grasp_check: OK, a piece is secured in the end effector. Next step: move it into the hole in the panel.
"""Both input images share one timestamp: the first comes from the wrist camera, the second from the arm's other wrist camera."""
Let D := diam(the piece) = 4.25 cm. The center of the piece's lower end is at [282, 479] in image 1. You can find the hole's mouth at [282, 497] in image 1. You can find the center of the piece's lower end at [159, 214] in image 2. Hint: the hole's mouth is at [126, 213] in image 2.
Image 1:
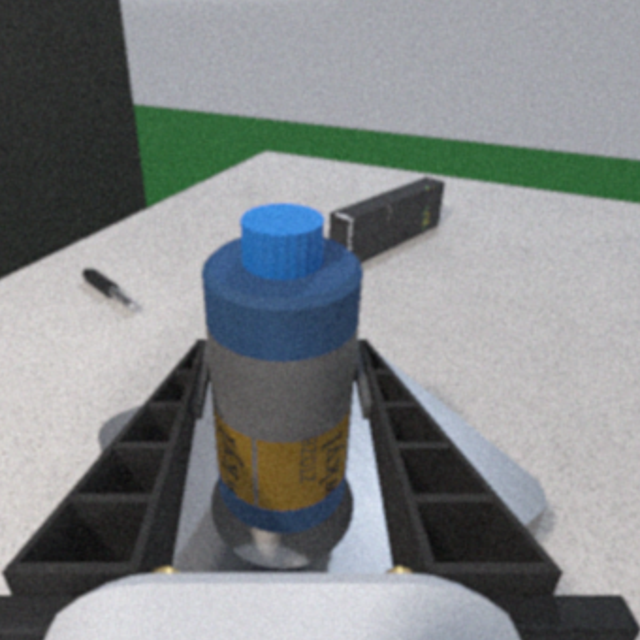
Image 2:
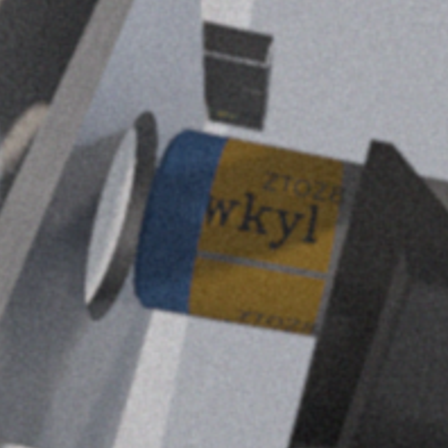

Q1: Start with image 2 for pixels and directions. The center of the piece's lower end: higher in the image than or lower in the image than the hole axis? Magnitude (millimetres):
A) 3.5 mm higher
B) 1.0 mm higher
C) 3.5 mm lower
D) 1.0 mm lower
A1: B
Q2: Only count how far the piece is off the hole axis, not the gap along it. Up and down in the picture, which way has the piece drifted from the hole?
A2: Up
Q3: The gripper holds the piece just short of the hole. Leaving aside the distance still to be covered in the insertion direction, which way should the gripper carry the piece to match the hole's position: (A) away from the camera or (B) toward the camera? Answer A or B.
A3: B
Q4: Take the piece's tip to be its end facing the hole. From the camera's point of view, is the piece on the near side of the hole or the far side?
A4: The far side.
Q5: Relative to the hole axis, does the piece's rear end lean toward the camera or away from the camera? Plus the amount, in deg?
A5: 0°
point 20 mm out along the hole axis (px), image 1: [282, 455]
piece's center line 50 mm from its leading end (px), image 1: [282, 361]
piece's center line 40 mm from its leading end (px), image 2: [324, 245]
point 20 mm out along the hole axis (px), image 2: [212, 228]
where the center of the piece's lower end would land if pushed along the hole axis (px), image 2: [129, 208]
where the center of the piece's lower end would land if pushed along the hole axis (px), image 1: [282, 493]
